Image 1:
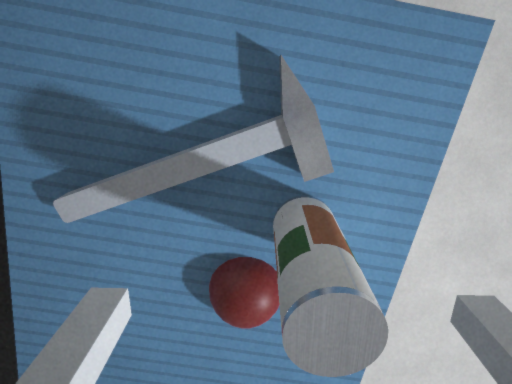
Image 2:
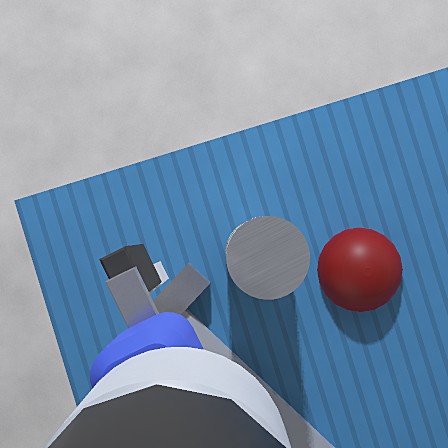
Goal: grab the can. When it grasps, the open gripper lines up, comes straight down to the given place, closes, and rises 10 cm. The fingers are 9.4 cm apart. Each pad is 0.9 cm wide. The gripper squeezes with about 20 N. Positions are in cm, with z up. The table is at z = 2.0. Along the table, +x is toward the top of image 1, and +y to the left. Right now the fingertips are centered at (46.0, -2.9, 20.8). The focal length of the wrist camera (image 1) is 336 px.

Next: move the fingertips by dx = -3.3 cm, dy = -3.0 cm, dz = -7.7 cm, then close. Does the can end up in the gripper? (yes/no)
no

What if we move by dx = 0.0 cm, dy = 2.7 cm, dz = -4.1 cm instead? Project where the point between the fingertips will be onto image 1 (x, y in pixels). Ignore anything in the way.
(214, 238)

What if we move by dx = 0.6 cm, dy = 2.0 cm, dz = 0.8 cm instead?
(217, 304)

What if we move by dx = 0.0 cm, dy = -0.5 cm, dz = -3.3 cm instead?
(296, 249)

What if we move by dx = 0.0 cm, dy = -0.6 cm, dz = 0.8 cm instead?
(316, 324)

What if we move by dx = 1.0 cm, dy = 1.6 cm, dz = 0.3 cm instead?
(234, 280)

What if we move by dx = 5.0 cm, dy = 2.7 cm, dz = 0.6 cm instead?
(180, 137)

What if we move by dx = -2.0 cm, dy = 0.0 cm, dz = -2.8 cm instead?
(283, 299)
